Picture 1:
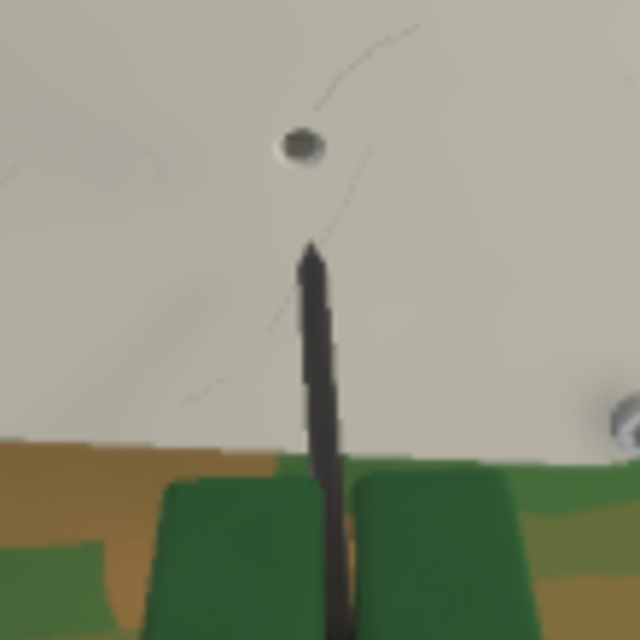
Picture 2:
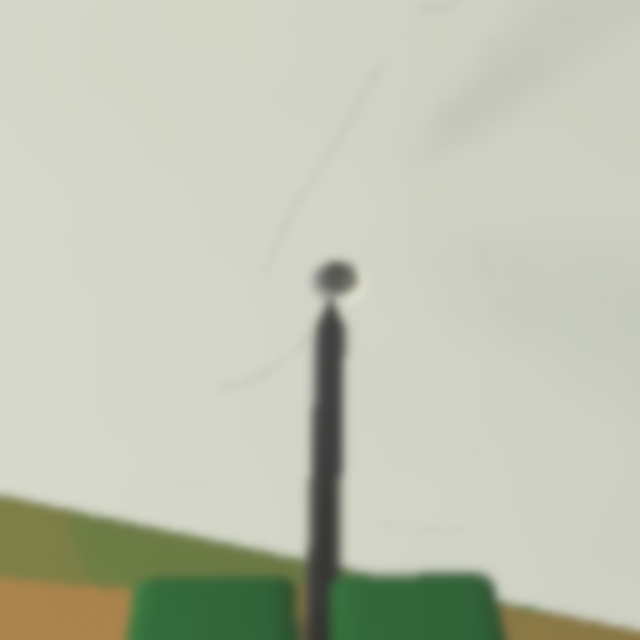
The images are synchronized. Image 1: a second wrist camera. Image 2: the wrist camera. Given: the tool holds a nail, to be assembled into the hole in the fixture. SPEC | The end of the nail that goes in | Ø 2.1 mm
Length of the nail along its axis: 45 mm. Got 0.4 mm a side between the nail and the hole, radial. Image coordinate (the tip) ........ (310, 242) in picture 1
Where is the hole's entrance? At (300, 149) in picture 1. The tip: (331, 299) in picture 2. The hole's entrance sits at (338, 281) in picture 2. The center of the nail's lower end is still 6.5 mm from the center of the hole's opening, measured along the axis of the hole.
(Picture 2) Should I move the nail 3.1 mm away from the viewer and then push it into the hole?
Not yet. Swing the nail's back end 5° to the left and 3° toward the viewer, pivoting on its tip. Then make that move, and slide it straight in.
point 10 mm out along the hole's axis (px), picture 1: (316, 238)
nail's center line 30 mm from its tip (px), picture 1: (331, 552)
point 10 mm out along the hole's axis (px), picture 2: (324, 368)
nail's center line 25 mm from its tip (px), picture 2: (323, 565)
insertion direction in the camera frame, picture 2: [0.11, -0.62, 0.78]
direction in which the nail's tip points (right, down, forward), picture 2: [0.04, -0.66, 0.75]
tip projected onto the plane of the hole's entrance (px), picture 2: (340, 243)
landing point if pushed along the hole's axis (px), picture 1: (299, 183)
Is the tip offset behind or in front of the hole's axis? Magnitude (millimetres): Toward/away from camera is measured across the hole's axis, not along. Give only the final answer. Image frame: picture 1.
behind, 3.1 mm
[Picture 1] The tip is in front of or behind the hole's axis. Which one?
behind
